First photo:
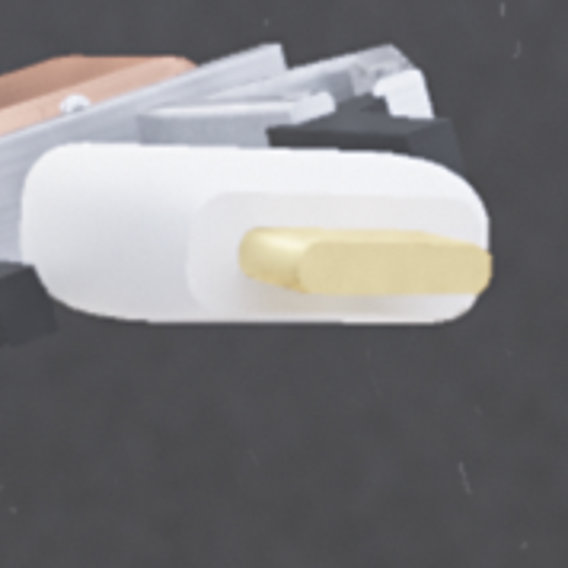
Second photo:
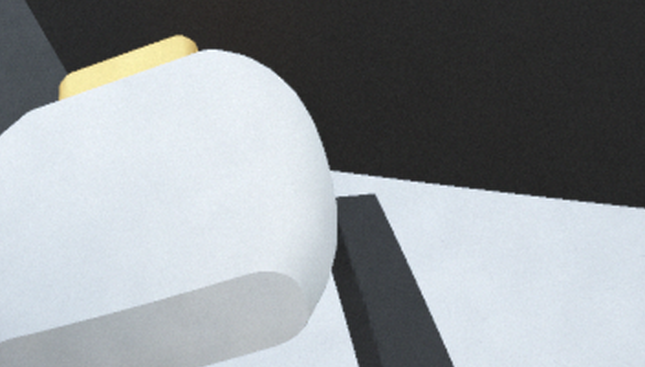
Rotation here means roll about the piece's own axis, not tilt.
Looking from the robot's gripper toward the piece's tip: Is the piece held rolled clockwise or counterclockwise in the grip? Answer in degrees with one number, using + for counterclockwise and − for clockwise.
19
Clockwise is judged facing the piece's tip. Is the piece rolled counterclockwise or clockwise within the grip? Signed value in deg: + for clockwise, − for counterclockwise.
19
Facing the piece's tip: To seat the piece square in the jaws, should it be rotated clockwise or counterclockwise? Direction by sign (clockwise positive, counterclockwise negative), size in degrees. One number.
-19
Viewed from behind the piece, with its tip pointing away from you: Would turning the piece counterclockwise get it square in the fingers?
no
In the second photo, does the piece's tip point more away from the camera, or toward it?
away
